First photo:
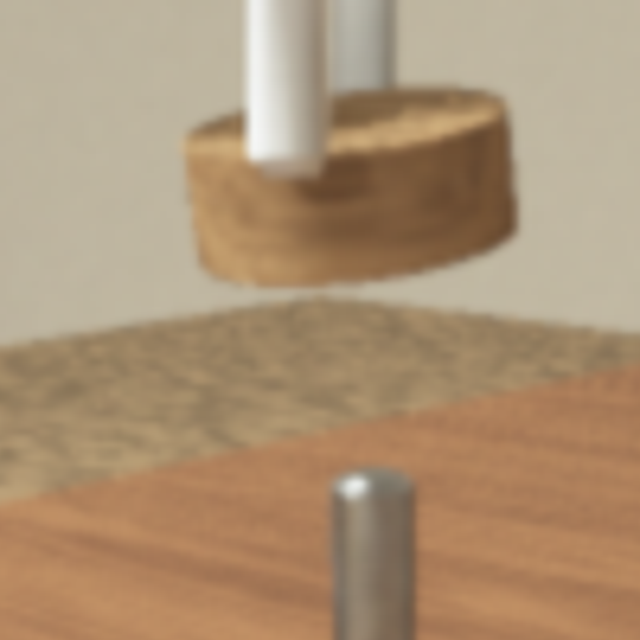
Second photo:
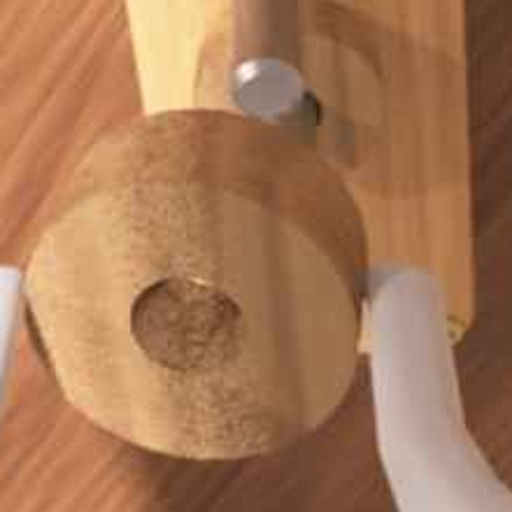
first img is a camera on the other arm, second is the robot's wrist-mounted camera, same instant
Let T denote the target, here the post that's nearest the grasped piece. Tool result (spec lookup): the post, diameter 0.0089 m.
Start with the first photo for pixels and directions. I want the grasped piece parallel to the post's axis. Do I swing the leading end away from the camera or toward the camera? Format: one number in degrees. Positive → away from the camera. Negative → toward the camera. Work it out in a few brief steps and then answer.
If it were straight, the grasped piece would be seen about 84° from end-on
It's seen about 76° from end-on
Its rear end leans 84 - 76 = 8° toward the camera, so its leading end points away from the camera
Answer: -8
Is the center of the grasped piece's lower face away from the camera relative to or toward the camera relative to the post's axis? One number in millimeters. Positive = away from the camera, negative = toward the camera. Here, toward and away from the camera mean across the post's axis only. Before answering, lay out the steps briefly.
The first photo: leading end at (358, 242), post at (372, 474)
The second photo: leading end at (213, 241), post at (266, 95)
Let g be the gap along the axis, d the offset away from the first photo's camera, and s the offset to the right in the first photo
s ≈ -1.1 mm
In the first photo it looks 22.9 mm out along the axis: 0.98 g + 0.22 d = 22.9
In the second photo it looks -5.5 mm across the axis (right is positive): 0.98 d + 0.19 s = -5.5
Solving: g = 24.6 mm, d = -5.4 mm
Answer: -5.4
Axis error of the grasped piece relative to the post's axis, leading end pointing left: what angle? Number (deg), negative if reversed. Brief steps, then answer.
Leading end at (358, 242)
10 mm back along its center line: (347, 144)
If it were straight, that would be at (358, 141)
The difference has a component of 10.6 px left
At about 10.24 px/mm, that's 10.6 / 10.24 = 1.0 mm
Its rear end leans asin(1.0 / 10) = 6° that way, so its leading end points right
Answer: -6
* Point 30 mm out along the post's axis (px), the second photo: (266, 280)
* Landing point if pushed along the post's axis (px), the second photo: (221, 94)
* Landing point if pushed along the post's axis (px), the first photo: (361, 486)
